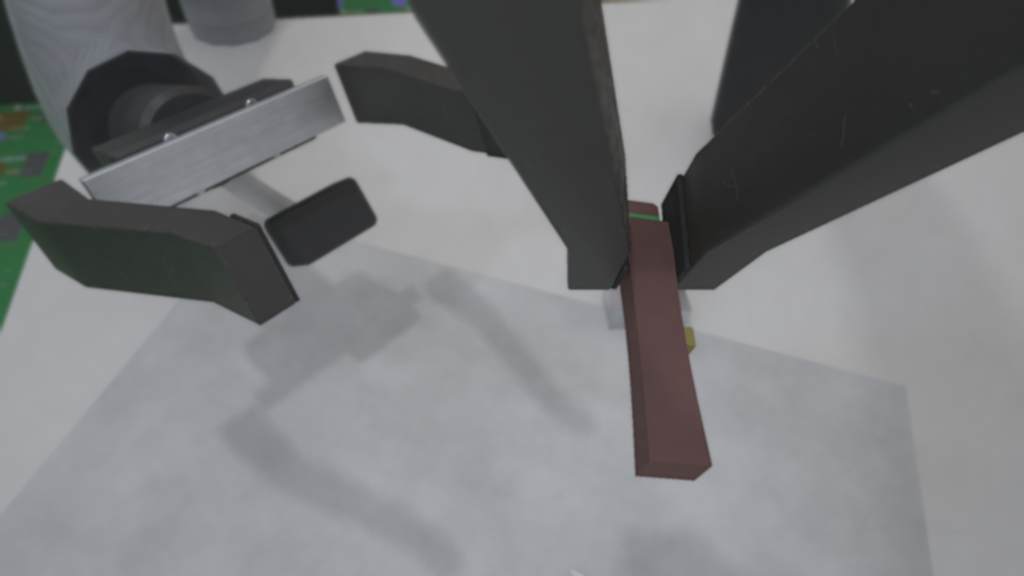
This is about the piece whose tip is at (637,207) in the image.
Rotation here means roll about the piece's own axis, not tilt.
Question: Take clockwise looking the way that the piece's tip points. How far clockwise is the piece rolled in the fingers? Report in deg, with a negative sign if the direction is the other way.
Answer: 9
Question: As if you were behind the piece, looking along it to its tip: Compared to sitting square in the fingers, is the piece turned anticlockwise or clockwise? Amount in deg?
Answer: Clockwise, 9°
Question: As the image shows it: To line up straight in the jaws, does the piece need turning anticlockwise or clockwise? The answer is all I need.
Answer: Anticlockwise
